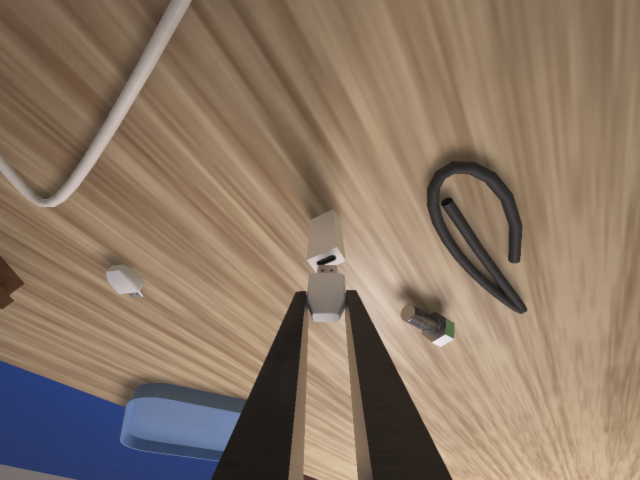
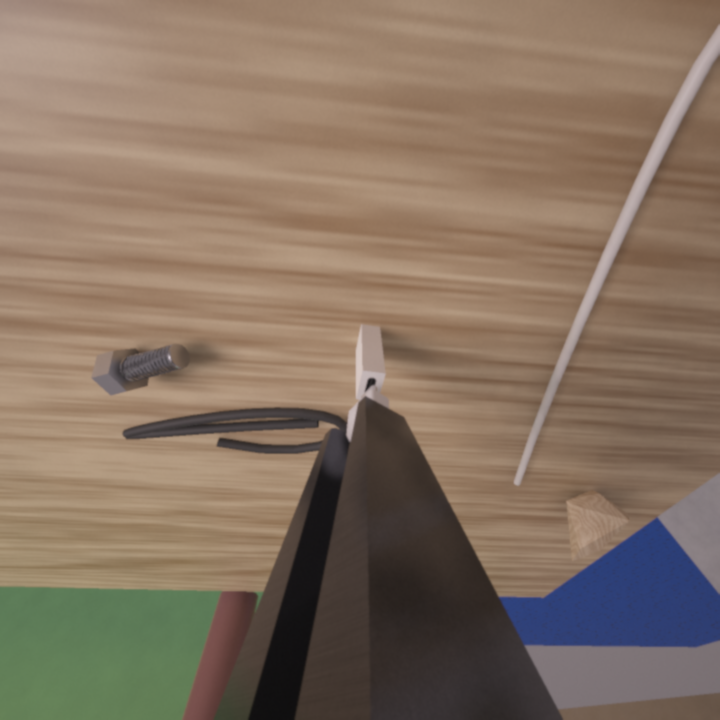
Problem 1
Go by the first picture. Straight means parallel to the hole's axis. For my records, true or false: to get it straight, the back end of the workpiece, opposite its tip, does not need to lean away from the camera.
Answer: True
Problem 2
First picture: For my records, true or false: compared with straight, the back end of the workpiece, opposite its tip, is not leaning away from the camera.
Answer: False
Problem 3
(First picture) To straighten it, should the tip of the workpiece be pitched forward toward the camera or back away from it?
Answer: The tip should be pitched back away from the camera.
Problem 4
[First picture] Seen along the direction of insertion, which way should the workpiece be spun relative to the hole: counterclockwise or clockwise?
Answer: It should be spun counterclockwise.
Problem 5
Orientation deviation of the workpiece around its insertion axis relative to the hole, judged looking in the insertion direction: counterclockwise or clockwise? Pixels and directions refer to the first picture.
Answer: clockwise
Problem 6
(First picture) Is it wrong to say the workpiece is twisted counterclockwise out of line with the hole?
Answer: Yes
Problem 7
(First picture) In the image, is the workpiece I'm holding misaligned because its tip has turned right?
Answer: Yes
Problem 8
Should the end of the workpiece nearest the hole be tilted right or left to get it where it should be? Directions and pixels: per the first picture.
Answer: left
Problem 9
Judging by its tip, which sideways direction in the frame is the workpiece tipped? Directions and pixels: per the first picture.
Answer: Right
